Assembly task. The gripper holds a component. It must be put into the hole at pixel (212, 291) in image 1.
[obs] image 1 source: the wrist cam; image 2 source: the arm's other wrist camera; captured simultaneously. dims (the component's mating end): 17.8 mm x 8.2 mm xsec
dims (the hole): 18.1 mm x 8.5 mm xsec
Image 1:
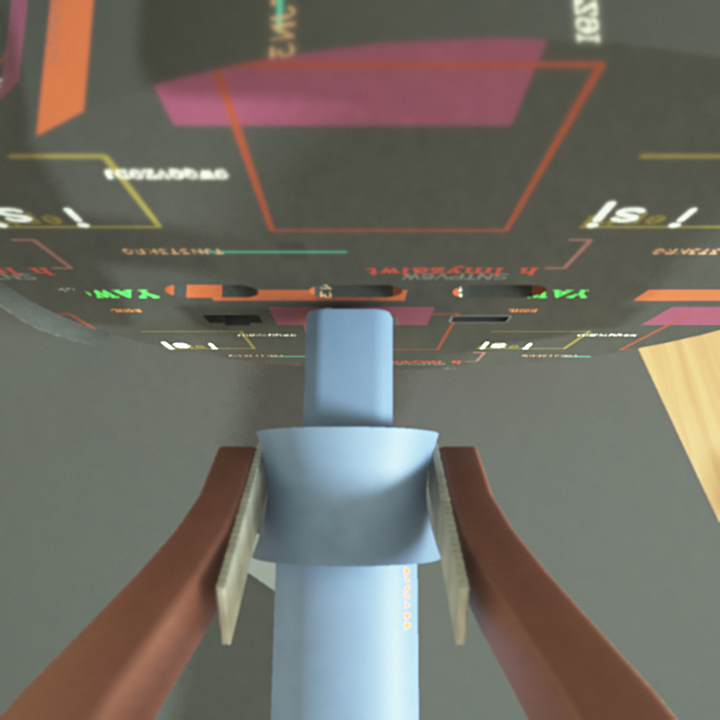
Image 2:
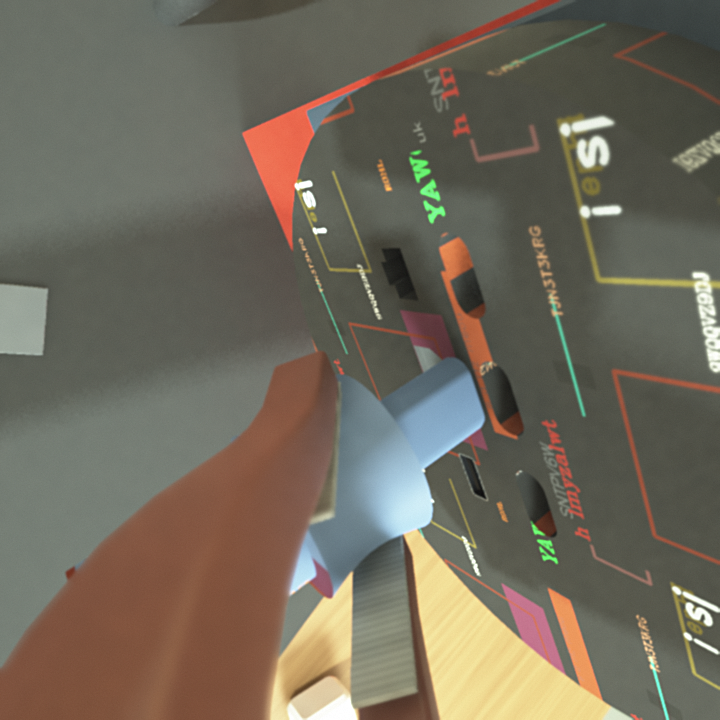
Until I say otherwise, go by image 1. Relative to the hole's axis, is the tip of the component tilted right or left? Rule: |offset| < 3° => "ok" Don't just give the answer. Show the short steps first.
Tip at [349, 313]
50 mm back along its center line: [346, 567]
If it were straight, that would be at [348, 567]
The difference has a component of 1.9 px left
At about 5.21 px/mm, that's 1.9 / 5.21 = 0.4 mm
Its back end leans asin(0.4 / 50) = 0° that way
So: ok
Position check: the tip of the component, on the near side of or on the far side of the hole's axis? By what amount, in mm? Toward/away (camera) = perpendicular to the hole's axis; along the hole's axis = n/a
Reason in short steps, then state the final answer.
Image 1: tip at [349, 313], hole at [212, 291]
Image 2: tip at [465, 391], hole at [462, 277]
Let g be the gap along the axis, d the offset away from image 1's camera, and s the offset to the right in image 1
s ≈ 27.2 mm
In image 1 it looks 2.7 mm out along the axis: 0.96 g + 0.28 d - 0.03 s = 2.7
In image 2 it looks 21.6 mm across the axis (down is positive): -0.47 d + 0.88 s = 21.6
Solving: g = 2.2 mm, d = 5.0 mm
So: Far side, 5.0 mm
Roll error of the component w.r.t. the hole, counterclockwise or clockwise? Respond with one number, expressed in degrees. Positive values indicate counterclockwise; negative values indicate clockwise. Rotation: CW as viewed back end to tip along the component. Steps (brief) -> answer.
Across its tip, its midline runs from [308, 313] to [389, 314]
Matched to the hole, that would run from [308, 313] to [389, 314]
So it's rolled about 0°
So: 0
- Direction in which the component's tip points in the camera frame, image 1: [0.01, -0.98, 0.19]
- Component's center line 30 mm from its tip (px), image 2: [356, 466]
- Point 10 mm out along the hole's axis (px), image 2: [423, 300]
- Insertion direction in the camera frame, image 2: [0.78, -0.48, 0.40]
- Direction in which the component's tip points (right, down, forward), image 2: [0.79, -0.47, 0.40]
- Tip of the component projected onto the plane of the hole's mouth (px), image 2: [472, 386]
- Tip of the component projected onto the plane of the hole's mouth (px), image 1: [349, 303]
